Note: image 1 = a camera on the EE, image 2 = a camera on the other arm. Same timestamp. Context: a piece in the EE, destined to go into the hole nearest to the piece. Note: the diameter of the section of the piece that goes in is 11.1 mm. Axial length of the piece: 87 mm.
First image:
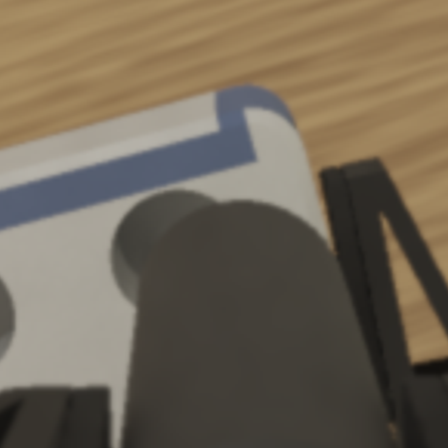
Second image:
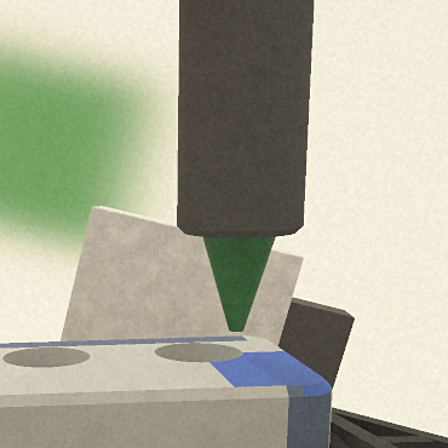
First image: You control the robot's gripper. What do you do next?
Shift the piece 5.7 mm left. Then guide it straight in.
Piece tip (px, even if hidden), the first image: (238, 262)
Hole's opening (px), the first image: (179, 256)
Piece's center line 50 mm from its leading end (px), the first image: (251, 410)
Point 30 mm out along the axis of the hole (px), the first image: (175, 326)
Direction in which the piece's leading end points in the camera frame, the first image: [0.04, -0.18, 0.98]
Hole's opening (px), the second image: (198, 352)
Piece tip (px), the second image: (236, 330)
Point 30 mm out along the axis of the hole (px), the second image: (201, 154)
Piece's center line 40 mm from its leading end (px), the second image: (244, 55)
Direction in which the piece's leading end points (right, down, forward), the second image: [0.02, 0.97, 0.24]
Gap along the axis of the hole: 3.6 mm
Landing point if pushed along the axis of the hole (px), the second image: (235, 352)
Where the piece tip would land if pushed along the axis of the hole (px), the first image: (237, 255)

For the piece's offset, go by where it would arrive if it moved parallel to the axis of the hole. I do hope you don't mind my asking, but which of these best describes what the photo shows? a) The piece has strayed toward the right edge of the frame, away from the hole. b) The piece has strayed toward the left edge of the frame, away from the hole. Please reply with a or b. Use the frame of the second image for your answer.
a
